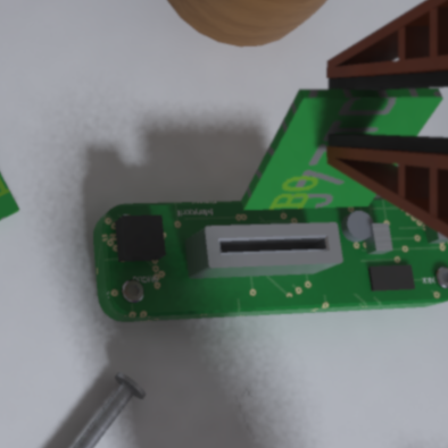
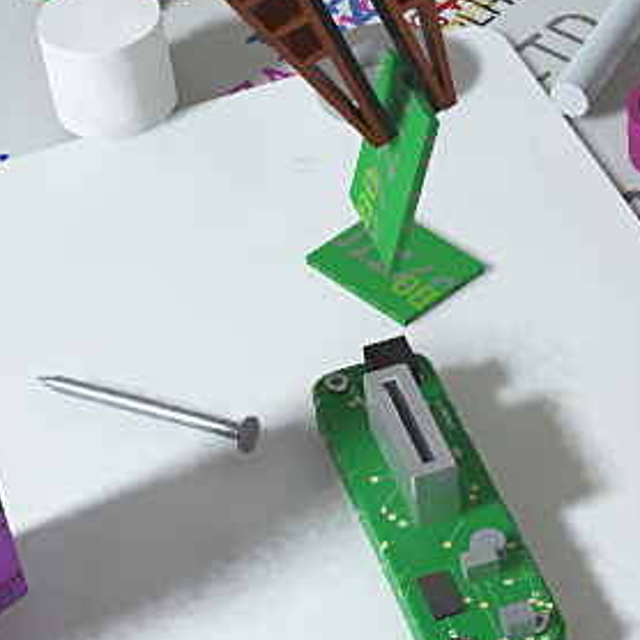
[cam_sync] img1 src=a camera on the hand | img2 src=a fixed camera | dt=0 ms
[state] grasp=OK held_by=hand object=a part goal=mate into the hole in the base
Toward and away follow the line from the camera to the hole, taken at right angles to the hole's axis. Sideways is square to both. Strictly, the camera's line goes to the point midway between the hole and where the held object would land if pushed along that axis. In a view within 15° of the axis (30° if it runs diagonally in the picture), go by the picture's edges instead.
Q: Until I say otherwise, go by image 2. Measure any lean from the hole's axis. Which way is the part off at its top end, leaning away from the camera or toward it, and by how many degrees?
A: Away from the camera, 6°
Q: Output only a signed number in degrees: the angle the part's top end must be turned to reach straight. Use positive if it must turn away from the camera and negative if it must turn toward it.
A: -6
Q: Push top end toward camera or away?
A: toward
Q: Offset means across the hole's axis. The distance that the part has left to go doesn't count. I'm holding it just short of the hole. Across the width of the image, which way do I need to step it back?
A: To the right.
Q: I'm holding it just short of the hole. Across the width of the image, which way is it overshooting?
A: To the left.
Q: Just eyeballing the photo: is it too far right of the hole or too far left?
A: It's too far left.
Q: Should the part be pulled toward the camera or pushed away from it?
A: pulled
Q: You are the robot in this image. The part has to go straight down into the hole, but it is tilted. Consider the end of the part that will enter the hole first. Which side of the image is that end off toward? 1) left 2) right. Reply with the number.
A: 1
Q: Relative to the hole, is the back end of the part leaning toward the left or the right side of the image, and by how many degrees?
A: Toward the right side, 19 degrees
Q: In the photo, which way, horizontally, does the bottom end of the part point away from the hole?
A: Left
